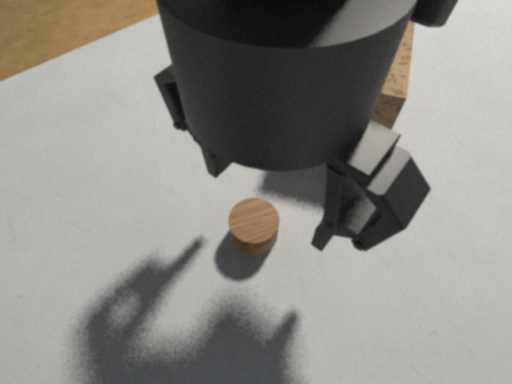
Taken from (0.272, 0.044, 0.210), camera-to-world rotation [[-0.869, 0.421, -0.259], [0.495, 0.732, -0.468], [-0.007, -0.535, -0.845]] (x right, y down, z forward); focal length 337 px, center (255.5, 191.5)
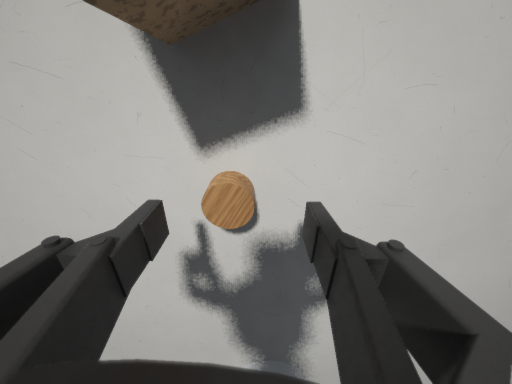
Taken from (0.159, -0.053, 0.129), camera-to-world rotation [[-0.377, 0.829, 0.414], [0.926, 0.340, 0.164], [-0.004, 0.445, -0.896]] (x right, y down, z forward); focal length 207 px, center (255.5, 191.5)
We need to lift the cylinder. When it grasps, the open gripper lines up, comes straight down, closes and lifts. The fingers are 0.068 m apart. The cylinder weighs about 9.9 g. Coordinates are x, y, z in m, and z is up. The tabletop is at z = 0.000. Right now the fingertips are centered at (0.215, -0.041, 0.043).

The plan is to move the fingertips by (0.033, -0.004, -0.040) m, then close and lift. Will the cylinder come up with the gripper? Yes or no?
No

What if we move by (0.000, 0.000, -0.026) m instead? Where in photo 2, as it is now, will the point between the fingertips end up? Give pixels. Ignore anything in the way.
(239, 193)

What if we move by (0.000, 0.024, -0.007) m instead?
(278, 224)

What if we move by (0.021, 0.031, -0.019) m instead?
(272, 242)

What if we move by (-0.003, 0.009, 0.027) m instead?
(252, 260)
